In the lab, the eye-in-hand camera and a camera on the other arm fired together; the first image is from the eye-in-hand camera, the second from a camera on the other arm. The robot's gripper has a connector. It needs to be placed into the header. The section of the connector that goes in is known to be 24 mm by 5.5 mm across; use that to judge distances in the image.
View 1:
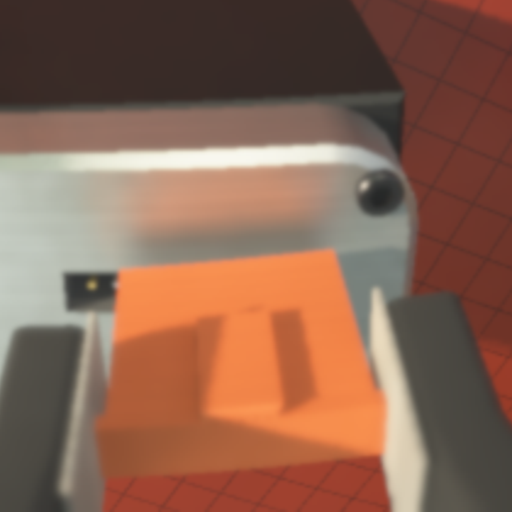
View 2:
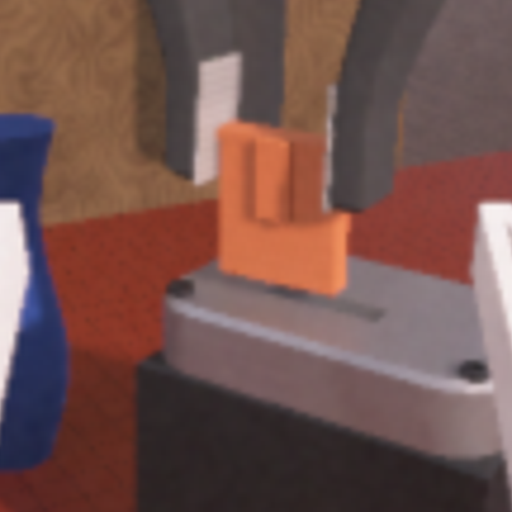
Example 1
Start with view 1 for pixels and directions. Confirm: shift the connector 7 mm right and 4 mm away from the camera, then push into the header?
Not yet. That move goes the wrong way. Swing the connector's rear end 2° away from the camera, pivoting on its leading end. Roll it 4° clockwise, as seen from its rear end. Move the connector 7 mm left and 4 mm away from the camera. Then push it straight in.
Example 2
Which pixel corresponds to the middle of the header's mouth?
(166, 291)
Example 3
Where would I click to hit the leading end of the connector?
(228, 280)
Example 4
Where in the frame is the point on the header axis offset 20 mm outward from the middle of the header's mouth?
(163, 399)
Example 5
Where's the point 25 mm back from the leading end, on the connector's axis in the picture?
(240, 420)
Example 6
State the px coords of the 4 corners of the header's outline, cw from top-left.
(62, 272), (270, 267), (268, 308), (65, 312)
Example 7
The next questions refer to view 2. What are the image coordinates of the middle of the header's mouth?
(325, 301)
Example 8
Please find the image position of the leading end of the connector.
(282, 278)
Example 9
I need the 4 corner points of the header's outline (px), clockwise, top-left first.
(262, 291), (278, 281), (390, 311), (375, 322)
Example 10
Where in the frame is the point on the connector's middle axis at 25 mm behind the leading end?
(283, 152)
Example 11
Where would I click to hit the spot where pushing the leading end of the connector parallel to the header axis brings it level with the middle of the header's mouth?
(281, 299)
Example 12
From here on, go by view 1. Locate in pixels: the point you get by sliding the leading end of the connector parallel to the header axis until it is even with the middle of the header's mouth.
(226, 260)
